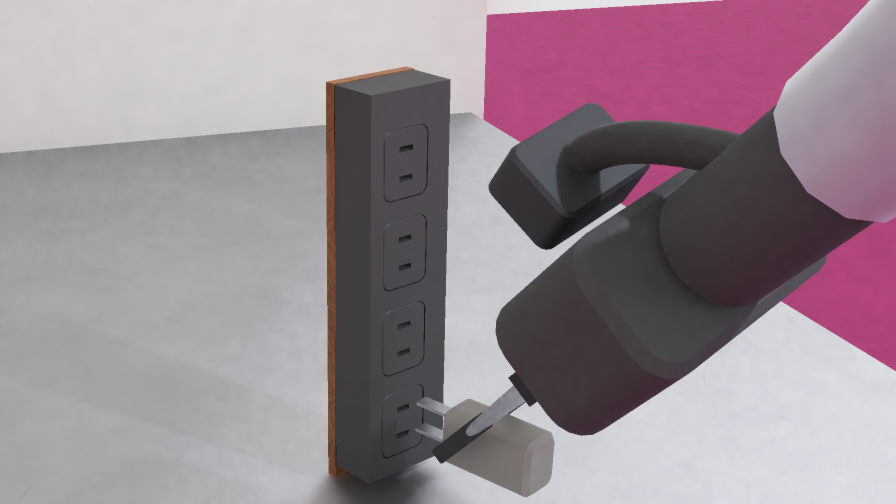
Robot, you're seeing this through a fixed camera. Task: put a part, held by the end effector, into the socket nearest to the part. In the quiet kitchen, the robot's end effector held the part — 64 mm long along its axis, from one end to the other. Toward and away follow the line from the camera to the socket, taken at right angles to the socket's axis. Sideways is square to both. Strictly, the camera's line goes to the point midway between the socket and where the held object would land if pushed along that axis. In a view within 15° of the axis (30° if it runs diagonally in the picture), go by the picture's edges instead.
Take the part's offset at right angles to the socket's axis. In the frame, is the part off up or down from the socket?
up
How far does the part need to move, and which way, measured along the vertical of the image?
6.3 mm toward the bottom
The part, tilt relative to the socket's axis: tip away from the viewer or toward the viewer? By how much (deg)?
8° toward
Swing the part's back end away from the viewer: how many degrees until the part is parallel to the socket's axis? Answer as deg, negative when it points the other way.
-8
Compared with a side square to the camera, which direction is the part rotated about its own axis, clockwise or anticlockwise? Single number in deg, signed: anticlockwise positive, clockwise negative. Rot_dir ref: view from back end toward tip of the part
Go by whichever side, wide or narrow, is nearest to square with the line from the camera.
35
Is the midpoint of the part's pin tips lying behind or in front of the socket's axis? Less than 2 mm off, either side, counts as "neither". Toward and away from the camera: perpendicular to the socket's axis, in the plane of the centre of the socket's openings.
In front
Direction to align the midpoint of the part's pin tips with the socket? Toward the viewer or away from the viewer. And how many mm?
8.1 mm away
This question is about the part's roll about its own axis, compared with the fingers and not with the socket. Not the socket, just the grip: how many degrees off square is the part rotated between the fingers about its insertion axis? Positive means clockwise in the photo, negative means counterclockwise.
12°
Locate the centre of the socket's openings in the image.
(402, 421)
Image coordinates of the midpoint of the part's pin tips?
(420, 413)
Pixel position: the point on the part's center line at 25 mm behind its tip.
(466, 433)
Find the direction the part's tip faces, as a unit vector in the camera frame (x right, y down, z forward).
[-0.78, -0.27, 0.56]
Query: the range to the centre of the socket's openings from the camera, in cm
65.8 cm
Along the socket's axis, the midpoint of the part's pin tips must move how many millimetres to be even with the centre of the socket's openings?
14.1 mm
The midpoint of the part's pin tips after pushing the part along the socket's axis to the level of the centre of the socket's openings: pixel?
(398, 402)
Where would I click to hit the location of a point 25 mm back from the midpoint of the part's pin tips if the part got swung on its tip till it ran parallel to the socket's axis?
(460, 433)
